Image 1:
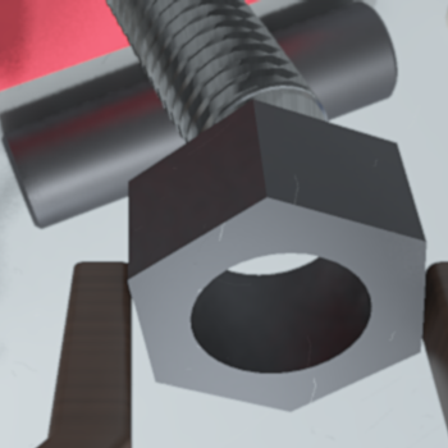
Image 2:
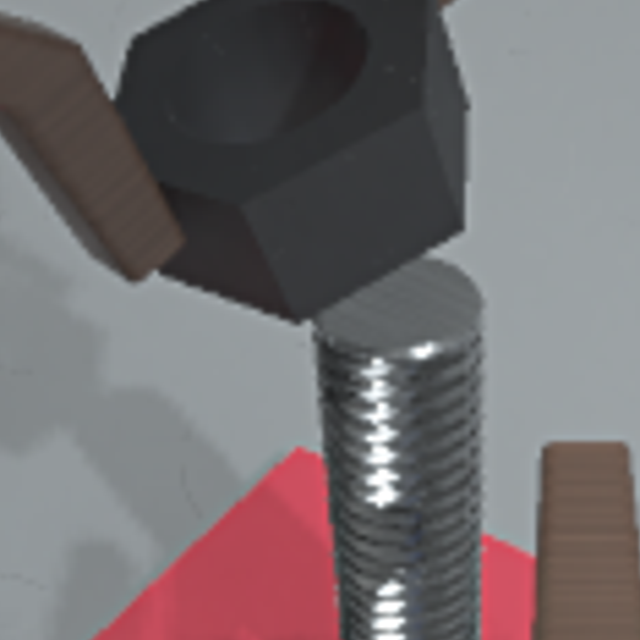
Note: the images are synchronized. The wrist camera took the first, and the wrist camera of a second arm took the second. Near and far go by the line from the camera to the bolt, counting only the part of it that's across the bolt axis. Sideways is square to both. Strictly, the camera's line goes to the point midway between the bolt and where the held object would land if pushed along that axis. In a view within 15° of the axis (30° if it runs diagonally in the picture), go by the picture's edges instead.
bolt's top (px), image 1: (266, 147)
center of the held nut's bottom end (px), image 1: (266, 217)
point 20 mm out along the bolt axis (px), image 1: (317, 225)
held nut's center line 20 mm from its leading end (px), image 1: (280, 315)
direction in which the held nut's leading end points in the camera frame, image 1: [0.00, -0.73, 0.68]
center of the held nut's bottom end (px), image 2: (316, 188)
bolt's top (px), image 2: (397, 299)
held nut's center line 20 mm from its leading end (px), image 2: (266, 70)
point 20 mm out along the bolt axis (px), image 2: (392, 172)
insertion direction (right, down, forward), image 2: [0.01, 0.72, 0.70]
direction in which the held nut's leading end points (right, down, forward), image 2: [0.23, 0.53, 0.82]
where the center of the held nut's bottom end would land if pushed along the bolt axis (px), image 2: (326, 316)
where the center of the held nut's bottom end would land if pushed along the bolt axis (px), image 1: (218, 138)

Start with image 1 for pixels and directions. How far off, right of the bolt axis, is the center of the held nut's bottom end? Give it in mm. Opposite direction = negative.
-5.8

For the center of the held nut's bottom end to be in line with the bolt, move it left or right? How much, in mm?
right, 5.8 mm

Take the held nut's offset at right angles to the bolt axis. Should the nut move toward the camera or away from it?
away

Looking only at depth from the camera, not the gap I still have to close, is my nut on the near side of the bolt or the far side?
It's on the near side.

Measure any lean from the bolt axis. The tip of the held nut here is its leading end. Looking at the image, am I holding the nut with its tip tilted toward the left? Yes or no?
No

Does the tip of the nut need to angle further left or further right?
Further left

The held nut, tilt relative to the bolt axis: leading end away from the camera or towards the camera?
away

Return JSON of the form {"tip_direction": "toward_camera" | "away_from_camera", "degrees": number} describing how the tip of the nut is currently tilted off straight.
{"tip_direction": "away_from_camera", "degrees": 9}
